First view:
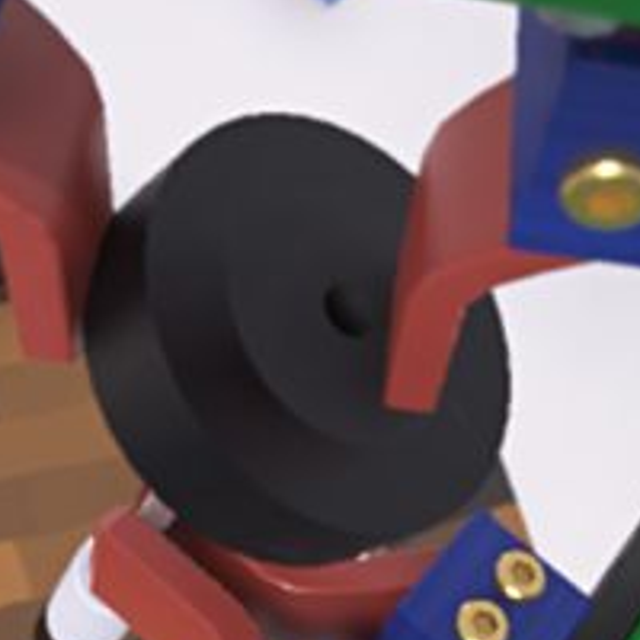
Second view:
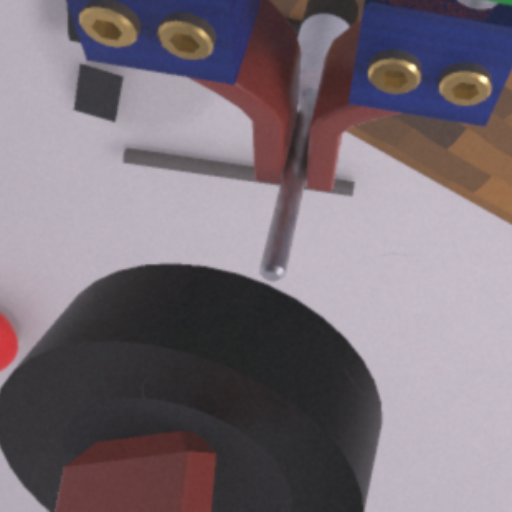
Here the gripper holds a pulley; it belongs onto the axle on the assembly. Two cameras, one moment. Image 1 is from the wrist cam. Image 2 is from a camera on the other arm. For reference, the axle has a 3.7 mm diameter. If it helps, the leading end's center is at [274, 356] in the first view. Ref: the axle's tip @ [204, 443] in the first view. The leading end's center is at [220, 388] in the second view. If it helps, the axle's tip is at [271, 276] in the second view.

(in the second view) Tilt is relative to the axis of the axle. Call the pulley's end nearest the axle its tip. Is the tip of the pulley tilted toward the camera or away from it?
away

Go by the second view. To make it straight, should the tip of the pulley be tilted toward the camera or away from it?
The tip should be tilted 13° toward the camera.

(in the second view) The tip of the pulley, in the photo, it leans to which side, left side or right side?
right

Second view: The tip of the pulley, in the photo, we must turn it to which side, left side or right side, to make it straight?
left

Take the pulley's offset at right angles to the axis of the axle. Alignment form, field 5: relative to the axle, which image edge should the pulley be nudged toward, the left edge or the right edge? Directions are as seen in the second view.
Right edge

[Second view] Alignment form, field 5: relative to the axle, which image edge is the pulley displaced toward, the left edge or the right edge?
Left edge
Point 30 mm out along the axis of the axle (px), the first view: [304, 295]
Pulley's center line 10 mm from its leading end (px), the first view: [339, 315]
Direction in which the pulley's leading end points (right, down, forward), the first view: [-0.66, 0.43, 0.62]
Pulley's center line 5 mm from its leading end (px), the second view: [202, 425]
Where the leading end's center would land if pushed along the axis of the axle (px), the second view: [250, 272]
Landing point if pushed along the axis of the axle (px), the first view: [225, 428]
